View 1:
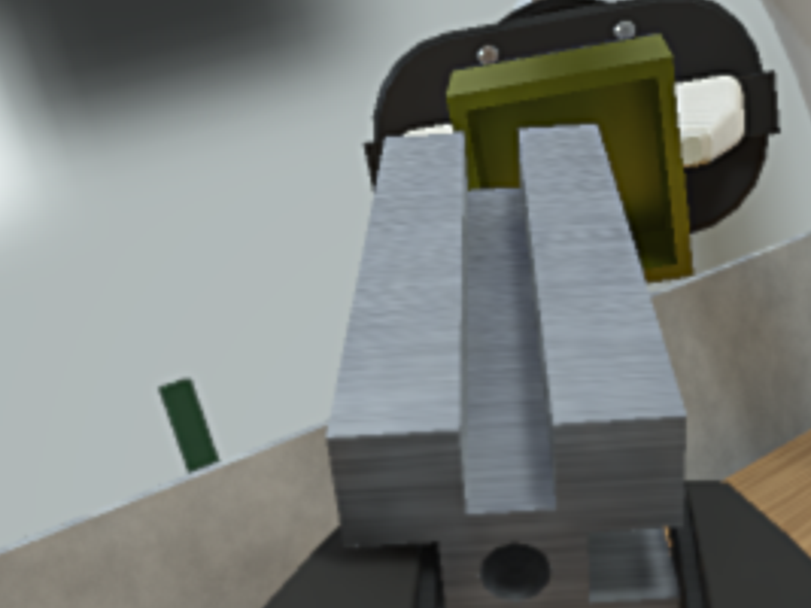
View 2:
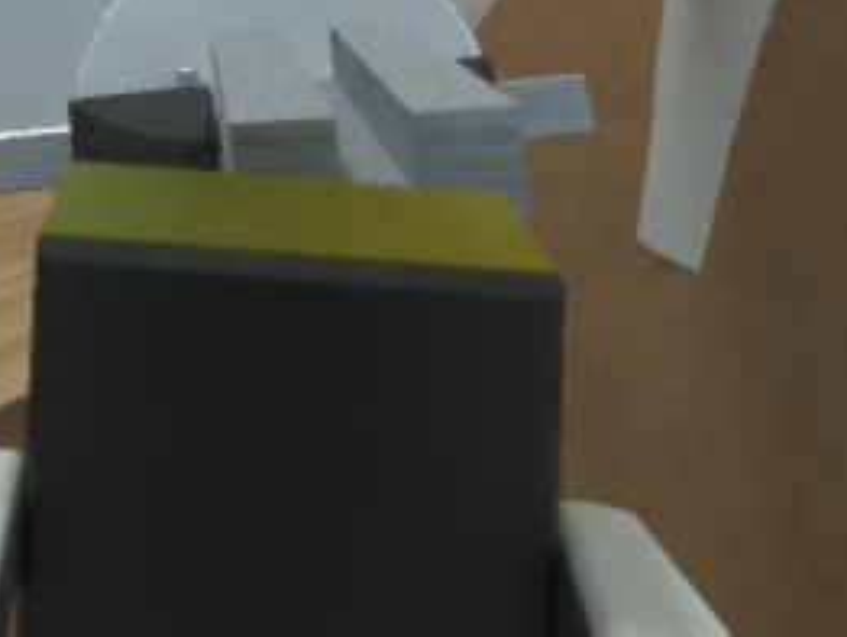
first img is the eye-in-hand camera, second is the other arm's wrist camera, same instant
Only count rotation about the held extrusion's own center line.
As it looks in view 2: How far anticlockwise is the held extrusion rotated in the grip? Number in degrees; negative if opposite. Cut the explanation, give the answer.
-3
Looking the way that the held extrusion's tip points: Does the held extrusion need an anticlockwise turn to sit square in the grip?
No
